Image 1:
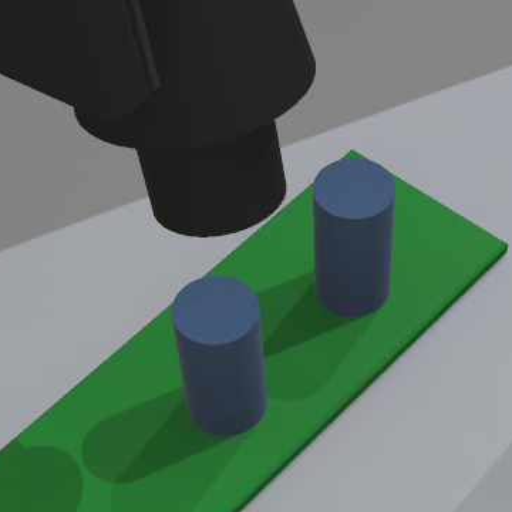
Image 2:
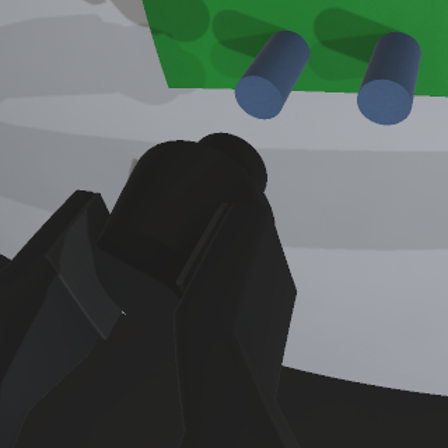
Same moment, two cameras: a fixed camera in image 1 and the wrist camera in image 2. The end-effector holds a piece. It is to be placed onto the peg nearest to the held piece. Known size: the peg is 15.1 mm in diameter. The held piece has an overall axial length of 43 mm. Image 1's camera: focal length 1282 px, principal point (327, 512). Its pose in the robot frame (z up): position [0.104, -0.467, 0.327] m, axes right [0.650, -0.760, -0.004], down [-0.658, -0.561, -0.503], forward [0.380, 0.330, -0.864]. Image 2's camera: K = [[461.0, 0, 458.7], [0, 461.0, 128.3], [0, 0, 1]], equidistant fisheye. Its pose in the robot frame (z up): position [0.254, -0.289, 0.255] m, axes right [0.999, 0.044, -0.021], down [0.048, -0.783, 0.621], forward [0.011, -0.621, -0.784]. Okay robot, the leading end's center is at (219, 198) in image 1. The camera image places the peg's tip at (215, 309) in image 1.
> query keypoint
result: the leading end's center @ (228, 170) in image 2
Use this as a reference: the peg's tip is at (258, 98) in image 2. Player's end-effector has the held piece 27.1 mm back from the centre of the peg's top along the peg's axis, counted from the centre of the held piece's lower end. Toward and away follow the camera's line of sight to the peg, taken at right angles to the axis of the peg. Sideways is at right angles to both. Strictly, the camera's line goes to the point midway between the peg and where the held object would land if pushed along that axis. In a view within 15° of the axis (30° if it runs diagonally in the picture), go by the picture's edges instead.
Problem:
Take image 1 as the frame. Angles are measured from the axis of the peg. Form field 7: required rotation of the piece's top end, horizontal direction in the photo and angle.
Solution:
Right, 5°
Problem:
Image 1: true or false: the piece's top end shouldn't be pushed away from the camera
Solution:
true
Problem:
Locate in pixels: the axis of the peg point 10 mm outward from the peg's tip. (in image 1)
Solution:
(210, 270)
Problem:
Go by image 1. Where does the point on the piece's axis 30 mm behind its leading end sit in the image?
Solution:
(177, 8)
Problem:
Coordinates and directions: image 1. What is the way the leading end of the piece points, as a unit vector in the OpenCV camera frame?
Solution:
[0.13, 0.68, 0.72]
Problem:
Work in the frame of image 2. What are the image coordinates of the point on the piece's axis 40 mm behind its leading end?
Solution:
(158, 280)
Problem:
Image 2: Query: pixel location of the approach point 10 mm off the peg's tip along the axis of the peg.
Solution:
(245, 119)
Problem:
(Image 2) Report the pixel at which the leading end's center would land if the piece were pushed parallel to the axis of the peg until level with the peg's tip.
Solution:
(264, 105)
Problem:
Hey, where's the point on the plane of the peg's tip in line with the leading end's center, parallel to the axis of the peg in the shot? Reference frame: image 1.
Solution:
(231, 311)
